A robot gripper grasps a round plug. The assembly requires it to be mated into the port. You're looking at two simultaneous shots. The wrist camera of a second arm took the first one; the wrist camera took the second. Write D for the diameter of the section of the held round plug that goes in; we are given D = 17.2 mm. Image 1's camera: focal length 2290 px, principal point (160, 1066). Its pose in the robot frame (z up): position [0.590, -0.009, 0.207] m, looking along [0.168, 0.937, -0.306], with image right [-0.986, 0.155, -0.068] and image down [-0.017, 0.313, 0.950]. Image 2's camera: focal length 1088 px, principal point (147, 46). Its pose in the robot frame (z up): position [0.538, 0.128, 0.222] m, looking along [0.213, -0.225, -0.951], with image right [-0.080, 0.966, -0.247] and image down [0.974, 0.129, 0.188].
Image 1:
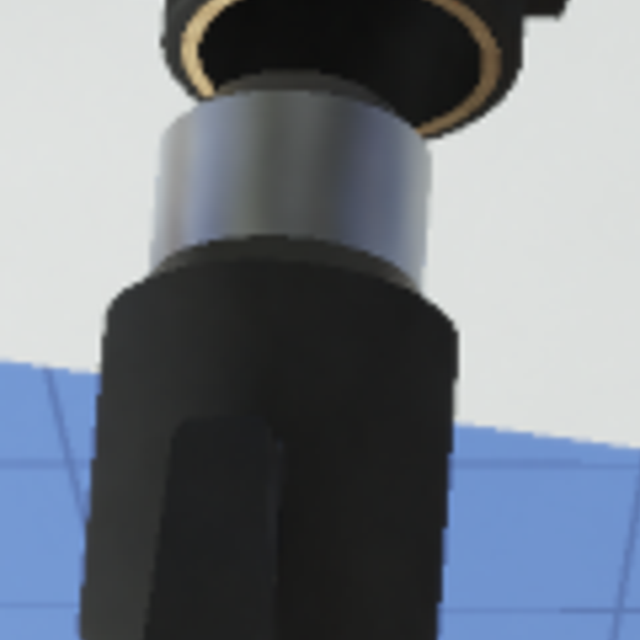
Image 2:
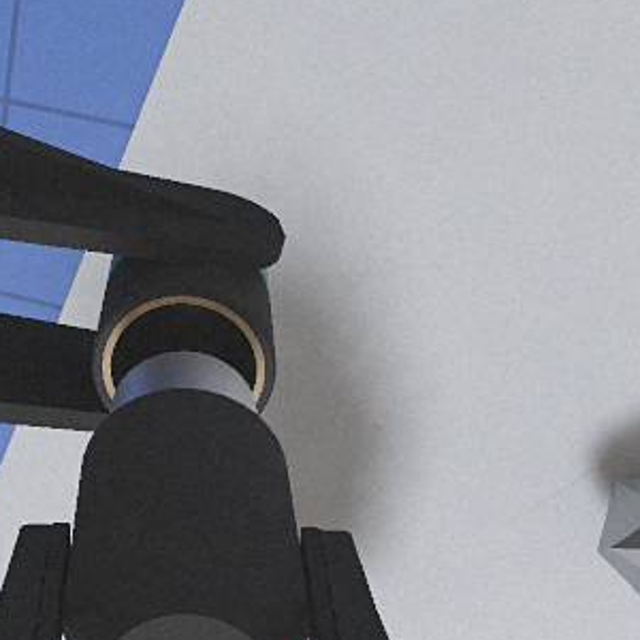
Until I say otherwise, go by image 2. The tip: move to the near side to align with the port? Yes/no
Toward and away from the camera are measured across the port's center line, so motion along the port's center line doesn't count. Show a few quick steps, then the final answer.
Image 2: tip at (183, 404), port at (183, 369)
Image 1: tip at (298, 120), port at (340, 61)
Let g be the gap along the axis, d the offset away from image 2's camera, and s the offset to the right in image 2
s ≈ 0.2 mm
In image 2 it looks 4.0 mm out along the axis: 0.52 g + 0.85 d = 4.0
In image 1 it looks 3.5 mm out along the axis: 0.86 g + 0.09 d + 0.5 s = 3.5
Solving: g = 3.7 mm, d = 2.4 mm
=> Yes
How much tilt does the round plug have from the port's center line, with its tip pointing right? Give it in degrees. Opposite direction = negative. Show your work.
Tip at (183, 404)
30 mm back along its center line: (185, 590)
If it were straight, that would be at (173, 590)
The difference has a component of 11.5 px right
At about 10.81 px/mm, that's 11.5 / 10.81 = 1.1 mm
Its tail end leans asin(1.1 / 30) = 2° that way, so its tip points left
=> -2
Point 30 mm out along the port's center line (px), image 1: (300, 523)
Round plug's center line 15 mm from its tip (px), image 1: (279, 352)
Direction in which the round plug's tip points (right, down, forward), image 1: [0.08, -0.99, 0.08]
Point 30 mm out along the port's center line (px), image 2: (174, 541)
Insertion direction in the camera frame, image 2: [0.06, -0.26, 0.96]
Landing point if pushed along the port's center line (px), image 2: (184, 386)
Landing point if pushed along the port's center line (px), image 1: (302, 64)
